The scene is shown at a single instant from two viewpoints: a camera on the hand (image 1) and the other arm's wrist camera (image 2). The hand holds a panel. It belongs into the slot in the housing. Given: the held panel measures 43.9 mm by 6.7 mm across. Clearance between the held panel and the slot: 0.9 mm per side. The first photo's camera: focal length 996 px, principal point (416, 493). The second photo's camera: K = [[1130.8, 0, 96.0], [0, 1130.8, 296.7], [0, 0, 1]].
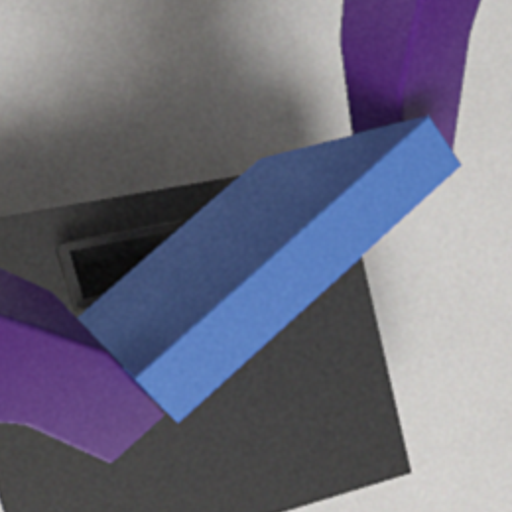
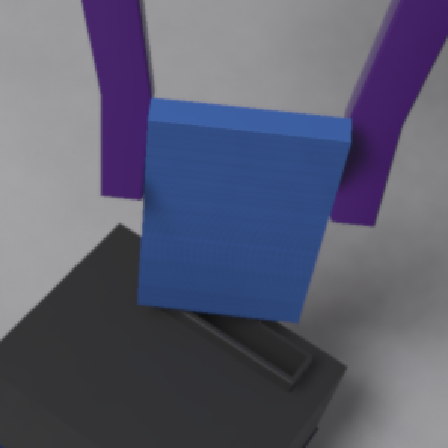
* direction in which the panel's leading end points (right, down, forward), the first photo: [-0.39, -0.24, 0.89]
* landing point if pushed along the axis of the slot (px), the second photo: (215, 313)
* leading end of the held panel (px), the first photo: (181, 253)
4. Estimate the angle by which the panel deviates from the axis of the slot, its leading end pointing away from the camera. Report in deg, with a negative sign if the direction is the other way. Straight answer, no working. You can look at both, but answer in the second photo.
6
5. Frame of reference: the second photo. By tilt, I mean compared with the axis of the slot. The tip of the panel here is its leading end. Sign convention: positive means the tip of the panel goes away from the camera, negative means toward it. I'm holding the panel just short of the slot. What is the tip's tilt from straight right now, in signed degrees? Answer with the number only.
6
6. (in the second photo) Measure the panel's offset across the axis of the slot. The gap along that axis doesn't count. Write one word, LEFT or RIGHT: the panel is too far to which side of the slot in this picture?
LEFT
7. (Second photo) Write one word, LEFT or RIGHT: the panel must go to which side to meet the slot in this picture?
RIGHT
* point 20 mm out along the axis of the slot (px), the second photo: (244, 277)
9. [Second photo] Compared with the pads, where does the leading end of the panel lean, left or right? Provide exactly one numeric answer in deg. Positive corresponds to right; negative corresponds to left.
0
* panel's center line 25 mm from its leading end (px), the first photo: (210, 256)
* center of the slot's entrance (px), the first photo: (201, 250)
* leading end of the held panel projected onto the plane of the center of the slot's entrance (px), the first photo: (177, 255)
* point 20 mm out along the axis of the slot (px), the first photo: (225, 235)
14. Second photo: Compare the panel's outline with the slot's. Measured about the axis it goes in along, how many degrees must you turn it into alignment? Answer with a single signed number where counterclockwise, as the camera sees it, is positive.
-29 degrees
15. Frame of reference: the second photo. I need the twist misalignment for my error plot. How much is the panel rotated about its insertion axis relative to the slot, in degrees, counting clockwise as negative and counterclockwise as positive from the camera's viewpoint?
29°
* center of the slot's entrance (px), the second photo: (229, 321)
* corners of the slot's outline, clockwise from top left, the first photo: (68, 250), (310, 204), (321, 249), (82, 299)
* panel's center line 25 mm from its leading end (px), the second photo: (227, 252)
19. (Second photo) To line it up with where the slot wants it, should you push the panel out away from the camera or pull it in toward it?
Pull in
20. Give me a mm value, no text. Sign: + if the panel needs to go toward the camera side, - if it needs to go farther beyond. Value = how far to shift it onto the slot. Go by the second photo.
1.2
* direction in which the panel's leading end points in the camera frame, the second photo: [0.00, 0.53, 0.85]
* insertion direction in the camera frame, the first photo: [-0.40, -0.10, 0.91]
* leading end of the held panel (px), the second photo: (218, 303)
